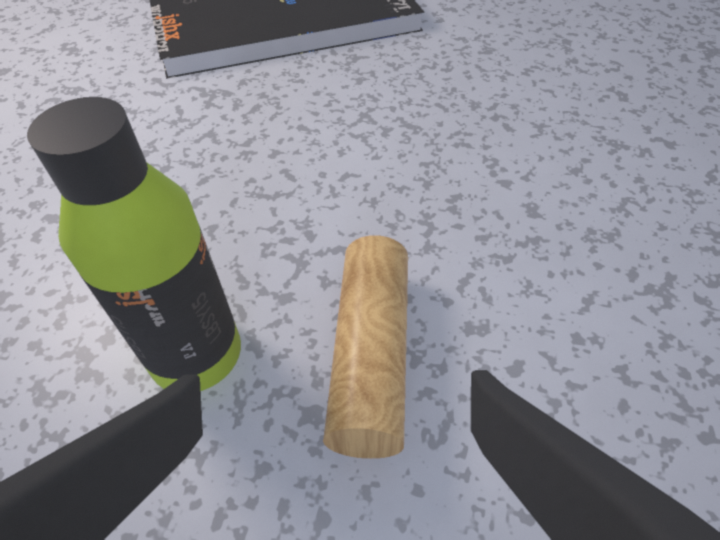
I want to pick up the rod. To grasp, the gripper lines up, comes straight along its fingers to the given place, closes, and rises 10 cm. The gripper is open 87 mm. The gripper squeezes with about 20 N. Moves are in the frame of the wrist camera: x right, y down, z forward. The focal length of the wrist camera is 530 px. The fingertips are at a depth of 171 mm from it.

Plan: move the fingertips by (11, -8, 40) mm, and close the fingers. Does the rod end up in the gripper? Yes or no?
No

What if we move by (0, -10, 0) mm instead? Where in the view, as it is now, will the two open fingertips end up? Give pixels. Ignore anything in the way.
(201, 375) and (470, 371)

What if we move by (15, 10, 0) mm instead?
(248, 438) and (517, 434)

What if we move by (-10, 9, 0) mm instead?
(169, 435) and (438, 431)

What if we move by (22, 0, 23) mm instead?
(279, 390) and (516, 386)

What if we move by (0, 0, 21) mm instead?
(218, 391) and (458, 388)

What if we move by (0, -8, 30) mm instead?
(225, 364) and (454, 361)

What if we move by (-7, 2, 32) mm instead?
(207, 390) and (434, 387)

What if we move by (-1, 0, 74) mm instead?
(246, 365) and (435, 362)
